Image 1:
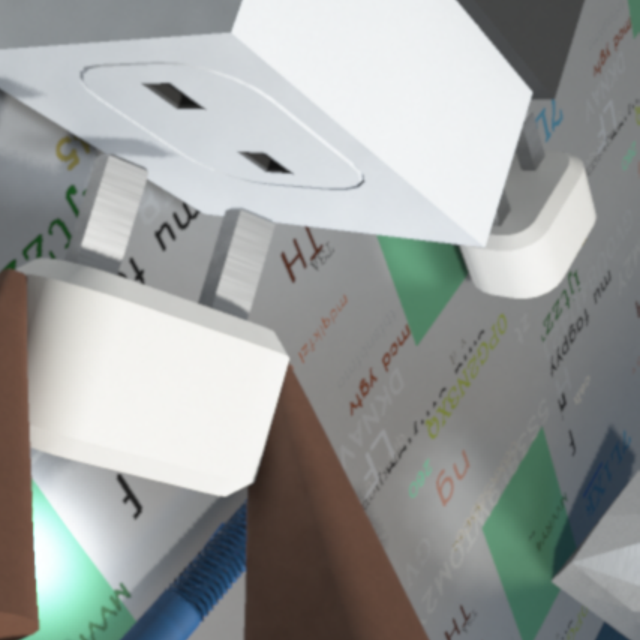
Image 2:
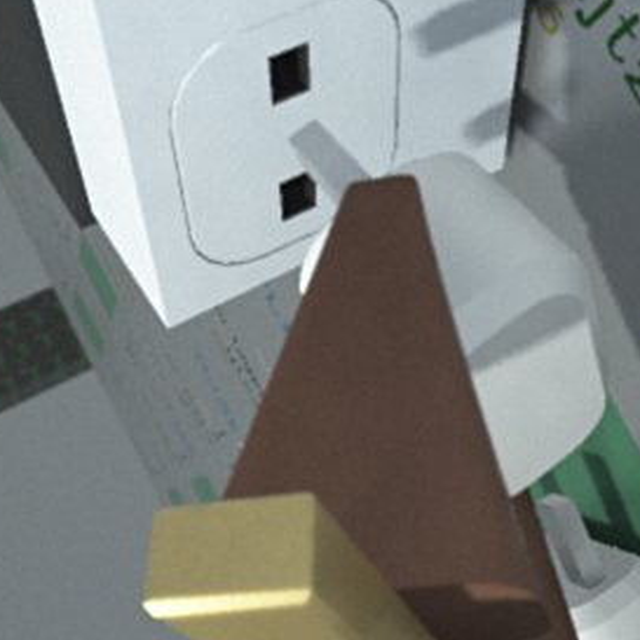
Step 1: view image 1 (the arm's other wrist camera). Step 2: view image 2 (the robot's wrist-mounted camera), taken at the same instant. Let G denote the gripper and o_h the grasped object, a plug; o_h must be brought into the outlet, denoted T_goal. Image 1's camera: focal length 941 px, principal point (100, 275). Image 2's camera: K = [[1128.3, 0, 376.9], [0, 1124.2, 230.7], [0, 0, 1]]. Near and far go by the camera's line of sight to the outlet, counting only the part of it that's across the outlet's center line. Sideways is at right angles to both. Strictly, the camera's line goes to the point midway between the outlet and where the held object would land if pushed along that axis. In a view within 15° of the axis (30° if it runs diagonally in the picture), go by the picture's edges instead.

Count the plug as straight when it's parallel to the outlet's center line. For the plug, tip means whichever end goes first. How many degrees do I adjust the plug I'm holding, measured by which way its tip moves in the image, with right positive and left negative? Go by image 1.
3°
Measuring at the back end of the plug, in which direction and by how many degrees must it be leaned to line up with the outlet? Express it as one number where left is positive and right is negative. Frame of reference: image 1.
+3°
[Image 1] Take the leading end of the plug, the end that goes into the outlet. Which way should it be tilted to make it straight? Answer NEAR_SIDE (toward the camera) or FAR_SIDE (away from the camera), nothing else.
FAR_SIDE
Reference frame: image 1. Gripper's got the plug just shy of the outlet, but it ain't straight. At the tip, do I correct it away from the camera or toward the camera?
Away
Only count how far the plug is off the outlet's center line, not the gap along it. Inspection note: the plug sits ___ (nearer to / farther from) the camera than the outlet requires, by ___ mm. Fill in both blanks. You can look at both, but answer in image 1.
Nearer to, 1.4 mm
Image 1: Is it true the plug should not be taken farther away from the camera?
No
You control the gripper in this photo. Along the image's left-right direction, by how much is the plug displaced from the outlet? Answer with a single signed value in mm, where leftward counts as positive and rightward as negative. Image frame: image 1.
+1.7 mm
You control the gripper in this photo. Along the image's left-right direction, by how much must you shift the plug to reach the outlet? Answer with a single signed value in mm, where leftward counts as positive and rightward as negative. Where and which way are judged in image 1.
-1.7 mm
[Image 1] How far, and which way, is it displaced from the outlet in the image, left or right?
1.7 mm left
